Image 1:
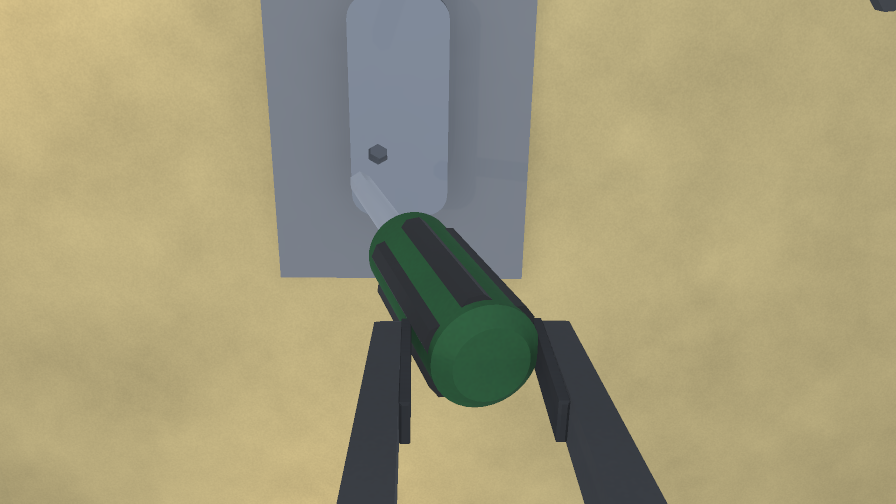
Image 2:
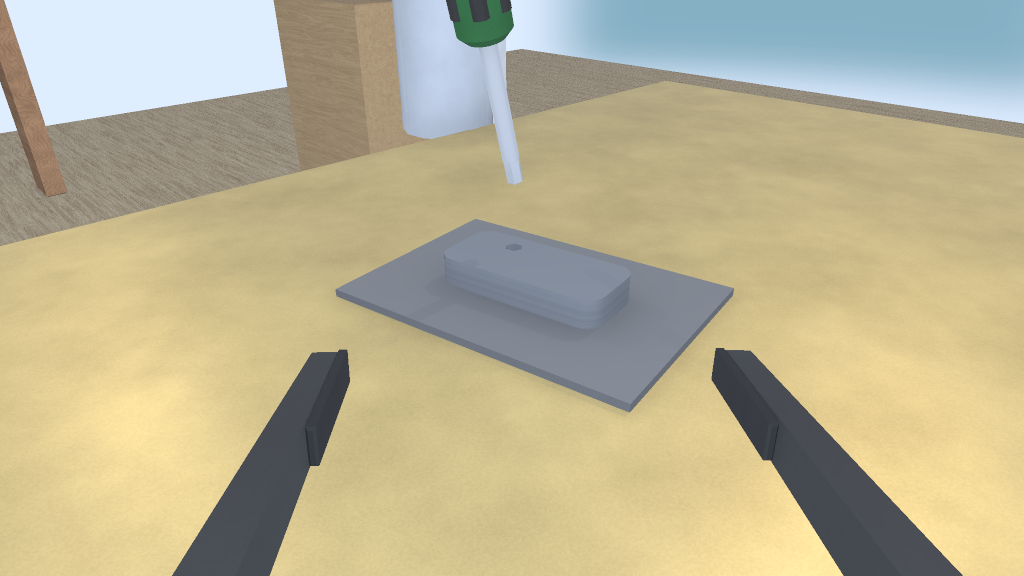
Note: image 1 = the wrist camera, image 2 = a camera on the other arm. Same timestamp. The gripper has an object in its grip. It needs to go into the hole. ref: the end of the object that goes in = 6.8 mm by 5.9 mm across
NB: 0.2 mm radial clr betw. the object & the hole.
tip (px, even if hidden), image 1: (359, 181)
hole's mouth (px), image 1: (377, 154)
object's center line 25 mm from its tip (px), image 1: (377, 205)
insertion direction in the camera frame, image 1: [-0.02, -0.37, 0.93]
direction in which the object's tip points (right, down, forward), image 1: [-0.30, -0.36, 0.88]
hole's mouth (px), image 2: (514, 247)
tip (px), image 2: (515, 180)
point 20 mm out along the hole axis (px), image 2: (513, 202)
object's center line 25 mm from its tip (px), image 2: (504, 125)
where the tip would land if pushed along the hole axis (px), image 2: (515, 243)
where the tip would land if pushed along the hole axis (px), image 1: (367, 159)
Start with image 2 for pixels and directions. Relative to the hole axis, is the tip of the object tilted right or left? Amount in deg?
right, 10 deg
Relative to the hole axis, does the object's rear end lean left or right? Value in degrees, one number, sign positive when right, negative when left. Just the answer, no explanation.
-10
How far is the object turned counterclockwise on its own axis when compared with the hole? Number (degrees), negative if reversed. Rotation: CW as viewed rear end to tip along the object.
0
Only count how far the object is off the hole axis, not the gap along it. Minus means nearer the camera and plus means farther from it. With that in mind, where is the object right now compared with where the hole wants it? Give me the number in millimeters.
+4 mm
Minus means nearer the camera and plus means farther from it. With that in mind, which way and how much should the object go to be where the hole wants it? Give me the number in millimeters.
-4 mm
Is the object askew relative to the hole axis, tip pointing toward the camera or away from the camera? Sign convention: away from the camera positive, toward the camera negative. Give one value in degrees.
13
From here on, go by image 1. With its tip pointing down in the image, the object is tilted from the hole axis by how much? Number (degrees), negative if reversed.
0
